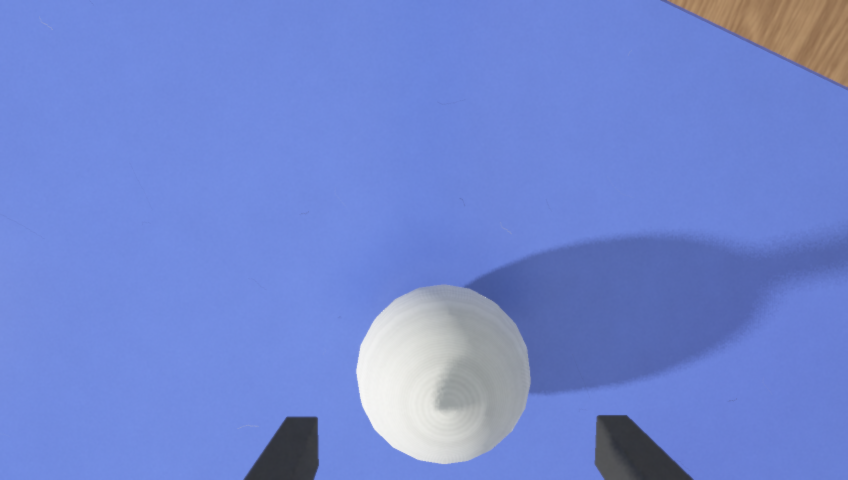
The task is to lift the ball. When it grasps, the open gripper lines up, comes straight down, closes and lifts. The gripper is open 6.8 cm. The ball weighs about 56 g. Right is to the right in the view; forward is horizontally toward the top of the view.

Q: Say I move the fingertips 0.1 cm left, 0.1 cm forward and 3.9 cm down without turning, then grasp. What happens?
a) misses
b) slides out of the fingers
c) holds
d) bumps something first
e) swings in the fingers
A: c

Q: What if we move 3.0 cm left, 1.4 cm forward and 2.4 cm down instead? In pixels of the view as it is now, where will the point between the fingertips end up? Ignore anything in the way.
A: (346, 352)

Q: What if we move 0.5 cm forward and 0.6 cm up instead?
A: (459, 436)
